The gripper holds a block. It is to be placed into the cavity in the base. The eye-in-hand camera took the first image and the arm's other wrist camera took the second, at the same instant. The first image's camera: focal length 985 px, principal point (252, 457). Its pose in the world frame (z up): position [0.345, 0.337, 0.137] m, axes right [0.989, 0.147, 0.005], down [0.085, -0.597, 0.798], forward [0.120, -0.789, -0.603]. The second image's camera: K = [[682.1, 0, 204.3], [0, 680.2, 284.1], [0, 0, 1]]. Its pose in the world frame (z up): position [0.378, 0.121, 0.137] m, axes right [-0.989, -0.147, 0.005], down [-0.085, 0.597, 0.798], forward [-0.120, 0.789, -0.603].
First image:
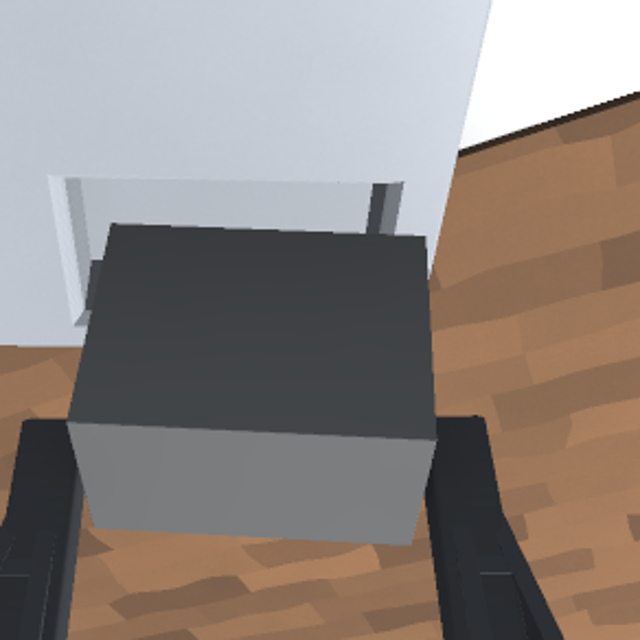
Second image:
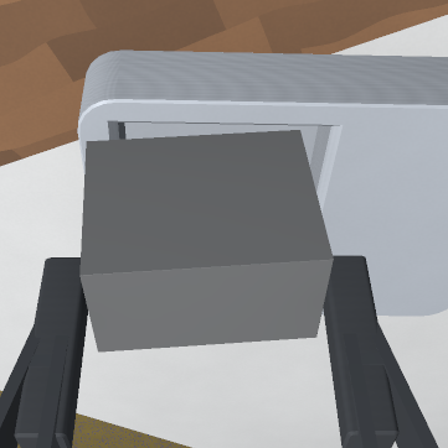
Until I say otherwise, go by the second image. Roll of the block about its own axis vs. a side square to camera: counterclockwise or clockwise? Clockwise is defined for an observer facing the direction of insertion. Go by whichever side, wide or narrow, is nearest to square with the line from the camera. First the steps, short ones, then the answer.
Across its leading end, its midline runs from (94, 184) to (294, 173)
Square to the camera, that would run from (95, 189) to (295, 169)
So it's rolled about 3° clockwise
Final answer: clockwise
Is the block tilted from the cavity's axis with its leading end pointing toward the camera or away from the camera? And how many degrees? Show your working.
If it were straight, the block would be seen about 44° from end-on
It's seen about 43° from end-on
Its rear end leans 44 - 43 = 1° toward the camera, so its leading end points away from the camera
Final answer: away, 1 deg
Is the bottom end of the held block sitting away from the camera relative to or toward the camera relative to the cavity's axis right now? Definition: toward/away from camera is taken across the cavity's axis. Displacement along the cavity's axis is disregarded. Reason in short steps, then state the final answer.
The second image: leading end at (195, 179), cavity at (222, 174)
The first image: leading end at (266, 291), cavity at (225, 259)
Let g be the gap along the axis, d the offset away from the second image's camera, and s the offset to the right in the second image
s ≈ -6.4 mm
In the second image it looks 0.9 mm out along the axis: 0.69 g + 0.72 d + 0.02 s = 0.9
In the first image it looks 4.8 mm out along the axis: 0.66 g - 0.75 d + 0.04 s = 4.8
Solving: g = 4.4 mm, d = -2.8 mm
Final answer: toward
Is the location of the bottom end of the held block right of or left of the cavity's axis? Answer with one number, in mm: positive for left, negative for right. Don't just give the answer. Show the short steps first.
Leading end at (195, 179), cavity at (222, 174)
Gap along the axis ≈ 4.4 mm
Pushed straight in, it lands at (195, 165)
Its miss has a component of 27.1 px left
Scale that way ≈ 4.23 px/mm
Offset = 27.1 / 4.23 = 6.4 mm
Final answer: +6.4
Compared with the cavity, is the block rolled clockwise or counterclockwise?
counterclockwise
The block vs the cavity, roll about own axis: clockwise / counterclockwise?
counterclockwise
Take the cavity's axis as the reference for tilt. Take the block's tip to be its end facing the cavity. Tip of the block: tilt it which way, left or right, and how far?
4° to the right
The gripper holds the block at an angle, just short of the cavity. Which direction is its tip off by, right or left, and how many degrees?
Left, 4 degrees
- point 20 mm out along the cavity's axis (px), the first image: (224, 351)
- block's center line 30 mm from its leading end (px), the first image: (254, 444)
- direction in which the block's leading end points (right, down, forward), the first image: [0.07, -0.81, 0.58]
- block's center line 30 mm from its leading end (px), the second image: (205, 279)
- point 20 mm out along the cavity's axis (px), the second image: (224, 237)
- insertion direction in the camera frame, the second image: [0.00, -0.80, 0.60]
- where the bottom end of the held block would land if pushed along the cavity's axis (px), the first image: (266, 272)
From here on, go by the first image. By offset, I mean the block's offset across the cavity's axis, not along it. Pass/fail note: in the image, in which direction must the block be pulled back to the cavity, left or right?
Left
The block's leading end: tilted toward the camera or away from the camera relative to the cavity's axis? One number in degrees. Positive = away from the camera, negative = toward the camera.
-1
